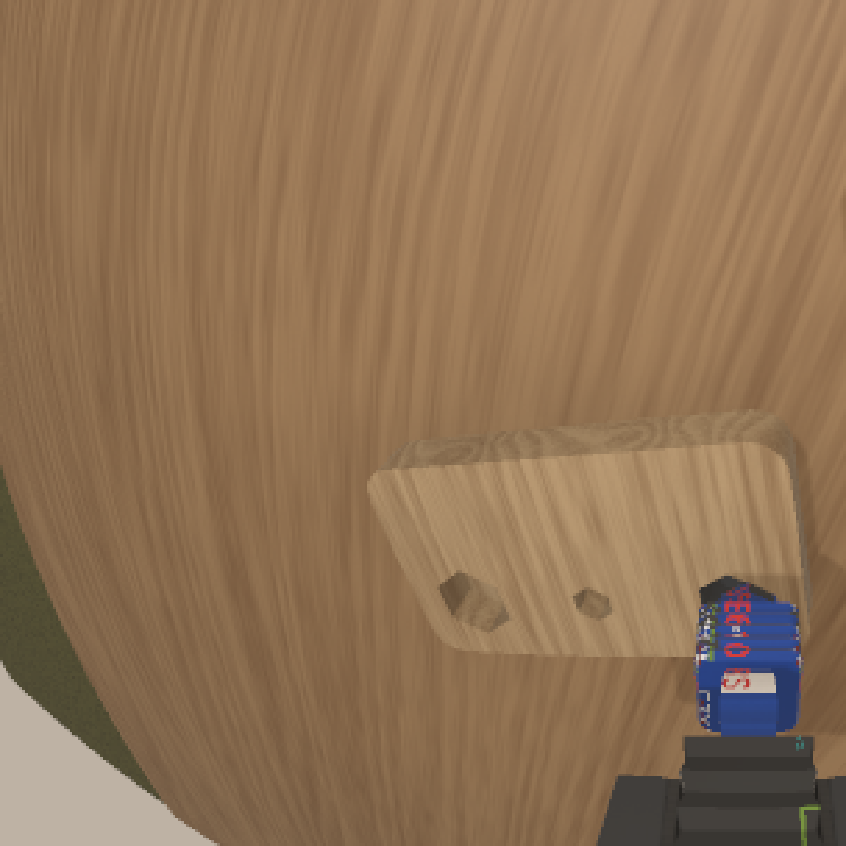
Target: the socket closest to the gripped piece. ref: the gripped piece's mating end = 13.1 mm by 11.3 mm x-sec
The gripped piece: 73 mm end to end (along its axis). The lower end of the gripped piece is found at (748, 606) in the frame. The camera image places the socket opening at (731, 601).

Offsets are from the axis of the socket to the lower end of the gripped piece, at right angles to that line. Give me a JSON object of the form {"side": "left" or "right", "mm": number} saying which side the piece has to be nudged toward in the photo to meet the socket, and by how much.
{"side": "left", "mm": 3.6}

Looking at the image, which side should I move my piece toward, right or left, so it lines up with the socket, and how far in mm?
Left, 3.6 mm

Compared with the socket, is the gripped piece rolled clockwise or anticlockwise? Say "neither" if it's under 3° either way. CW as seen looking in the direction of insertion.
Clockwise

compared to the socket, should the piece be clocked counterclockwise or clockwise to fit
counterclockwise

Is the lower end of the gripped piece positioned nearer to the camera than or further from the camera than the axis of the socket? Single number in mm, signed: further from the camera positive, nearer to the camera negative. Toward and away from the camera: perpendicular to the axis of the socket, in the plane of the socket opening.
-2.7

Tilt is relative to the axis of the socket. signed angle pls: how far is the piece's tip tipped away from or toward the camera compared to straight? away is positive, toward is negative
+5°

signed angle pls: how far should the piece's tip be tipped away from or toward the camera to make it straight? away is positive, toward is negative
-5°
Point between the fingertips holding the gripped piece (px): (748, 815)
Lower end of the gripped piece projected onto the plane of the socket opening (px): (750, 595)
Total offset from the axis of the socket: 4.5 mm
